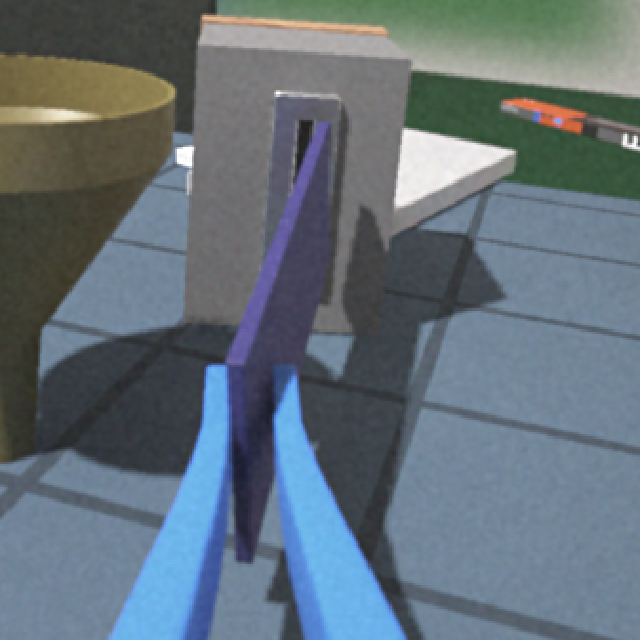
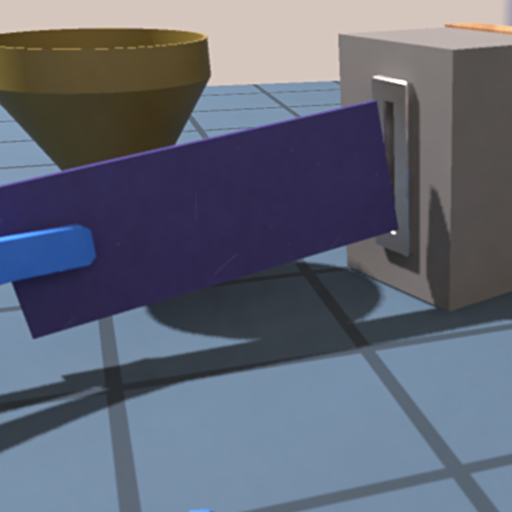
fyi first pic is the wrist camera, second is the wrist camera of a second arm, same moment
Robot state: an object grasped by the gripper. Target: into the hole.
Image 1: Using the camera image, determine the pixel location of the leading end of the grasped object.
[324, 192]
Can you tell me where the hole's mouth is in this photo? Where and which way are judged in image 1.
[299, 194]
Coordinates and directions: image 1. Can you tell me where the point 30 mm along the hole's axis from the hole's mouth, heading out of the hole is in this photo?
[308, 237]
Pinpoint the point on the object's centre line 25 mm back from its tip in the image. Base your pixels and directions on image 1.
[309, 241]
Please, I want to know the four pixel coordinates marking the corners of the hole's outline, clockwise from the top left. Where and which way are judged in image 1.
[298, 119], [313, 120], [300, 265], [285, 264]
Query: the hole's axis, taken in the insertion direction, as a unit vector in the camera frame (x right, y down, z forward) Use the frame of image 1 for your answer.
[-0.01, -0.30, 0.95]
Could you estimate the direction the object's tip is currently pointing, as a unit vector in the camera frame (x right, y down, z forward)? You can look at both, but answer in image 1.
[0.19, -0.40, 0.90]
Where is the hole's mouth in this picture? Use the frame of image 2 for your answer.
[389, 168]
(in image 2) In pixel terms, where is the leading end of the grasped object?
[386, 166]
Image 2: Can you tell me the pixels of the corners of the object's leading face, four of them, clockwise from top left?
[373, 100], [377, 100], [399, 229], [395, 227]
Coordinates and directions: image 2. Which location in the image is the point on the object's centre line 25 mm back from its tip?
[299, 189]
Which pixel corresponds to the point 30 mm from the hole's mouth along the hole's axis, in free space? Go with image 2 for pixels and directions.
[295, 185]
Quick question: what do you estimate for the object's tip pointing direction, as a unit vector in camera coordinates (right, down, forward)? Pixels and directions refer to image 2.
[0.85, -0.32, 0.41]
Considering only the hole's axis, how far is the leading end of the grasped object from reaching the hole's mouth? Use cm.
0.50 cm
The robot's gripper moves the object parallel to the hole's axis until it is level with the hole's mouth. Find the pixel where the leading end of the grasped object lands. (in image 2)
[401, 163]
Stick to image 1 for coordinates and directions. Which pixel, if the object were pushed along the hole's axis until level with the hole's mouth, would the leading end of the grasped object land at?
[322, 186]
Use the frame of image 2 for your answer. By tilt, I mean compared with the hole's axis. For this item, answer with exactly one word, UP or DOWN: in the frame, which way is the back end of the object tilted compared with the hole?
DOWN
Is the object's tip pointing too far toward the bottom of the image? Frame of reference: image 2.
No
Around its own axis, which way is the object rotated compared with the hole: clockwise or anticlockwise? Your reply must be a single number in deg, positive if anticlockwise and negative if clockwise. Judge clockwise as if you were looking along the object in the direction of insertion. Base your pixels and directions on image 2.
5
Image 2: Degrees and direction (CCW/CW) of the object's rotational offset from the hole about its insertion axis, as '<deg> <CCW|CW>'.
5 CCW
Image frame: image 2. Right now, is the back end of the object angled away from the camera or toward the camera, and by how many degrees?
Away from the camera, 13 degrees
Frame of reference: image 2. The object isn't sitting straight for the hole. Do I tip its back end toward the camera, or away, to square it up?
Toward
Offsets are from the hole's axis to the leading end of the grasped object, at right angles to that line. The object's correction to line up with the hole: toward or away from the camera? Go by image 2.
Away
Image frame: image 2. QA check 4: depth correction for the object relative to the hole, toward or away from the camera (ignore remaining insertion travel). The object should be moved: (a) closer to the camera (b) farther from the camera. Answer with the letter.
b
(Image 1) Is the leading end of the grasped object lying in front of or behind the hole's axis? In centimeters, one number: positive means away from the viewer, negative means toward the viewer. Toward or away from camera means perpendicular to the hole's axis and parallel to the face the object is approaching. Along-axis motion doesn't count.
-0.05
